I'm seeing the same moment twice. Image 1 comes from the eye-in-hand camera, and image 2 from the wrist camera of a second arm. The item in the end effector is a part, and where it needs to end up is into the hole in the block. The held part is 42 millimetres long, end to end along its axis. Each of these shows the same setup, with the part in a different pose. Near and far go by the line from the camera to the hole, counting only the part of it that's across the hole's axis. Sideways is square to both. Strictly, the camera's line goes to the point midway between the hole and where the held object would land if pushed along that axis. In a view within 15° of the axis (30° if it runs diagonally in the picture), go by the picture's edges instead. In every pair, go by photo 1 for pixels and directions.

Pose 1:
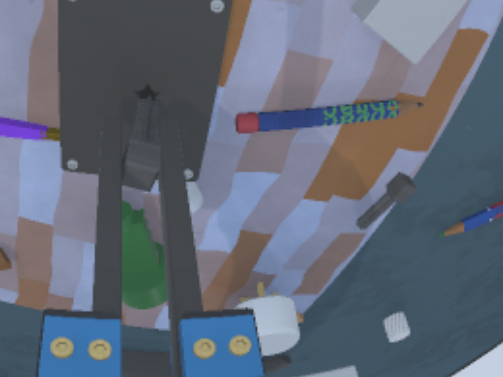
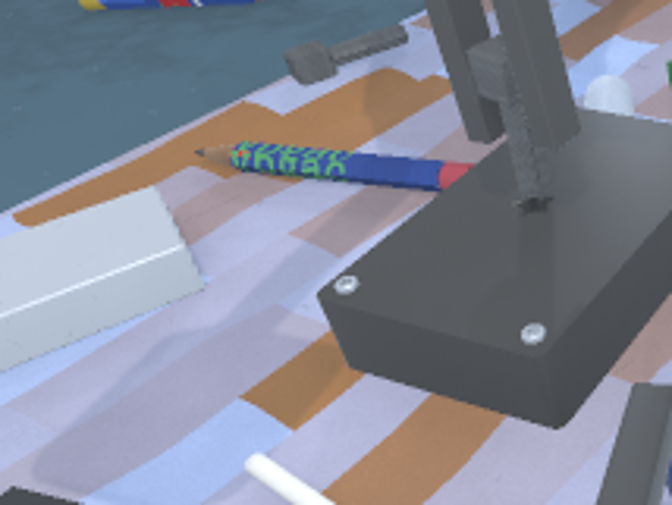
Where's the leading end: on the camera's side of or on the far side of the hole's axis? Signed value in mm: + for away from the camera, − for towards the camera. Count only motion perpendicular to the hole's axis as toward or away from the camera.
2

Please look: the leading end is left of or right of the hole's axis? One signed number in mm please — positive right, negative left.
0

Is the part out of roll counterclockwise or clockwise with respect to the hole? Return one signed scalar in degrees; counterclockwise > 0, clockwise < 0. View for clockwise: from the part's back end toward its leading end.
-11

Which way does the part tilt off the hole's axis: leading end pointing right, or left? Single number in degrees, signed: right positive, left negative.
3

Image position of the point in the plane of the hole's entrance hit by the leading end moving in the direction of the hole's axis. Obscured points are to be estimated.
(148, 99)

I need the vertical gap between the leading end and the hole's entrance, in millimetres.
3

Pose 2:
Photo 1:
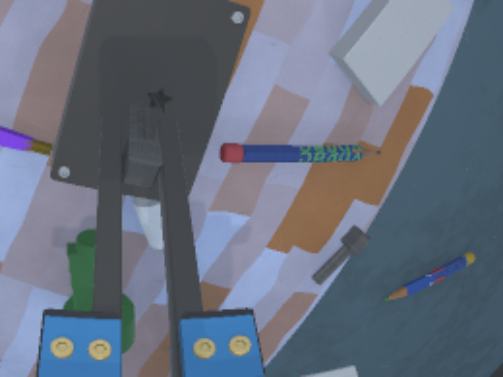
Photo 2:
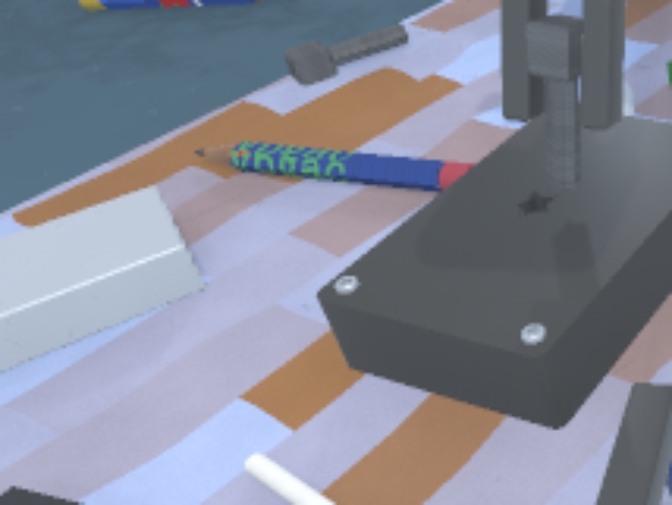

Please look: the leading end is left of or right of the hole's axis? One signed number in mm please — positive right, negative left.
-8

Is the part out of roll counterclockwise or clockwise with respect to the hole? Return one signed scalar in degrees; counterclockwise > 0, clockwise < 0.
2

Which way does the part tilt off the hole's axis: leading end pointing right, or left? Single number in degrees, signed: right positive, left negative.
11

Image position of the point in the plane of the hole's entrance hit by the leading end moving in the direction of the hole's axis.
(136, 101)

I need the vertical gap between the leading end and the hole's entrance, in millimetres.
6

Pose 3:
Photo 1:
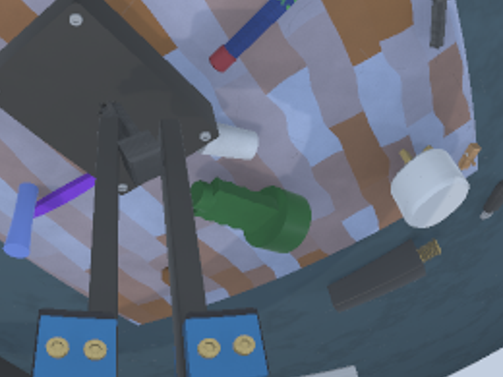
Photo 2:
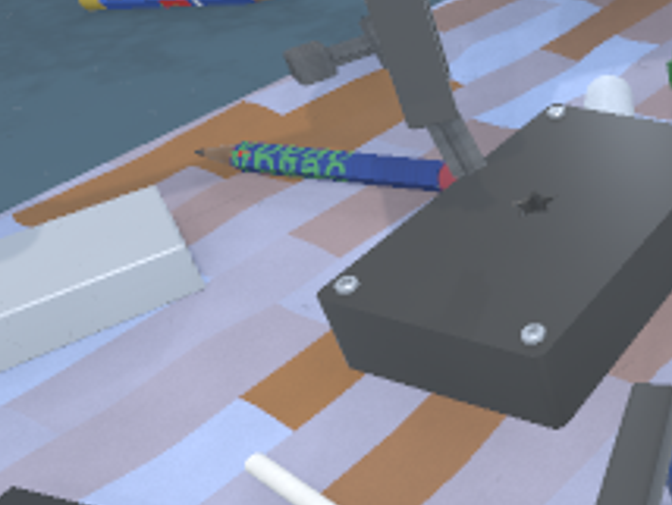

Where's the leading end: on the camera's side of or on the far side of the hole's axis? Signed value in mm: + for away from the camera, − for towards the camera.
-12

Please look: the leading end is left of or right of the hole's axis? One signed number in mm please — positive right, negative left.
1

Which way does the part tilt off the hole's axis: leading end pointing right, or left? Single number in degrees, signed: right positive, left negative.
-17

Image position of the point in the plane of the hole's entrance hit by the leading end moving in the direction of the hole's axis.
(111, 88)

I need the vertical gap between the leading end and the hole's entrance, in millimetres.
14

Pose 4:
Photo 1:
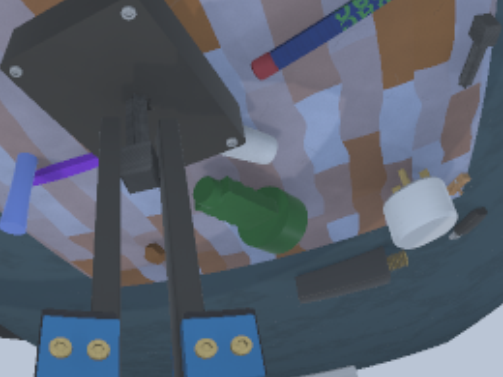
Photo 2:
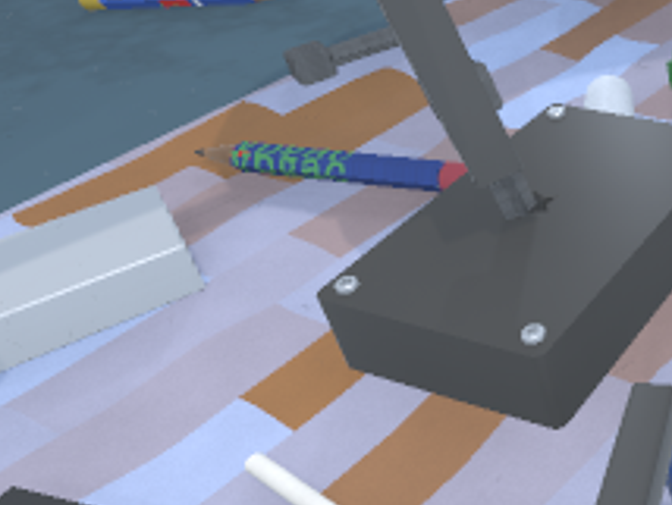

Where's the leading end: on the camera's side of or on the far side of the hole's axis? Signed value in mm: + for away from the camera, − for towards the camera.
-4

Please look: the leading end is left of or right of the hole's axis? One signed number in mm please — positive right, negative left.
-1

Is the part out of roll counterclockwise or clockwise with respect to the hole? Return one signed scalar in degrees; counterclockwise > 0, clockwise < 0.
-14

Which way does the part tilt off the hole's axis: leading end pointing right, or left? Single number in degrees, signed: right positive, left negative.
-3

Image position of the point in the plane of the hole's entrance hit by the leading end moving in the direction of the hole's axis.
(137, 99)

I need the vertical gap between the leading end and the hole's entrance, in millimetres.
1
